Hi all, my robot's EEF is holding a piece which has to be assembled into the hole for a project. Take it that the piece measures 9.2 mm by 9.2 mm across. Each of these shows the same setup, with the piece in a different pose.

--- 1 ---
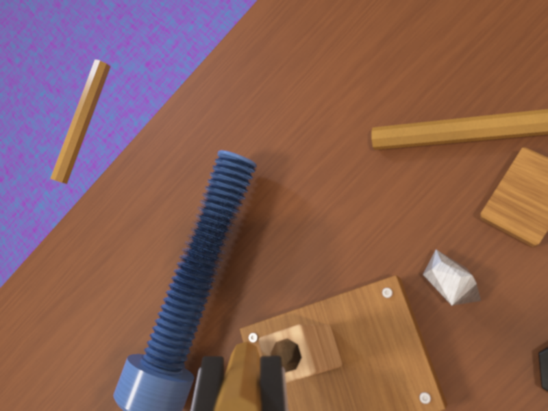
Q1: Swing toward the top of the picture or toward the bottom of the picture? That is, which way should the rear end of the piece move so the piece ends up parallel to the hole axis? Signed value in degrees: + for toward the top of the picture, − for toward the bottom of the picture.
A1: 10

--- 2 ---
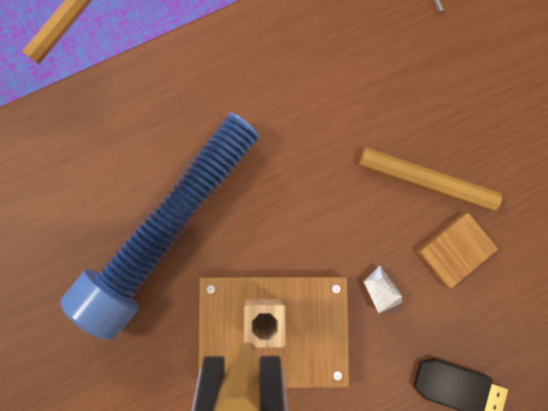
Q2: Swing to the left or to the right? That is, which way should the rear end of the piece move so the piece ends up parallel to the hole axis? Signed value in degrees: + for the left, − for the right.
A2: 0

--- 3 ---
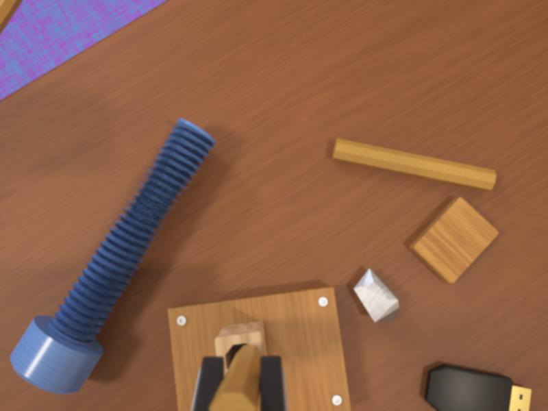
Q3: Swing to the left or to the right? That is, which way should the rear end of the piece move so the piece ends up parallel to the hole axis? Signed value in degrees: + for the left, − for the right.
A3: -1

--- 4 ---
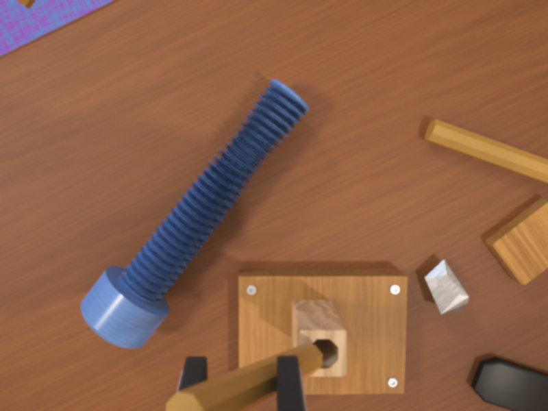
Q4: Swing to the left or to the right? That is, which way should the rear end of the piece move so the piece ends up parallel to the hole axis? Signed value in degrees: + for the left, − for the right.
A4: -22

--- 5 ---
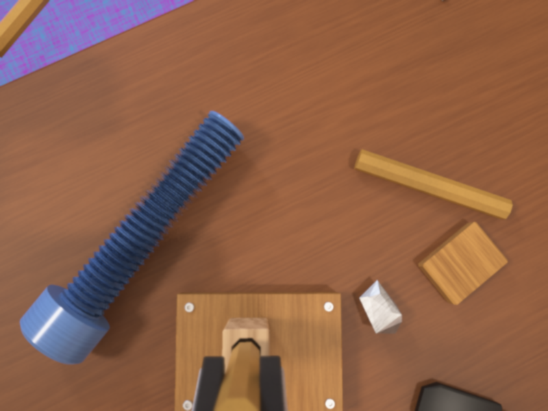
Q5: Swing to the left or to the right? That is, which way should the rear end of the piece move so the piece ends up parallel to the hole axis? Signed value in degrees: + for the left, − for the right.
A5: 0

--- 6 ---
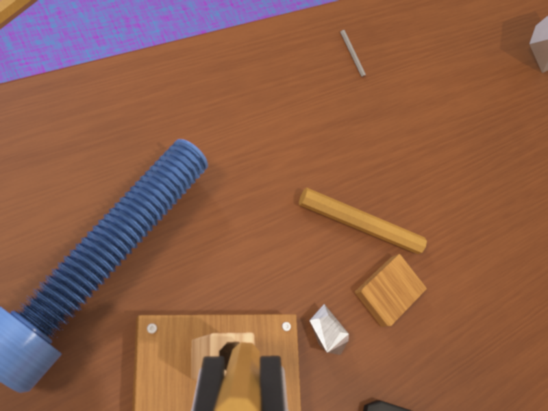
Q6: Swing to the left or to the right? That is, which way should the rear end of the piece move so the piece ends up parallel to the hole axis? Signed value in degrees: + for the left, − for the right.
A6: -17
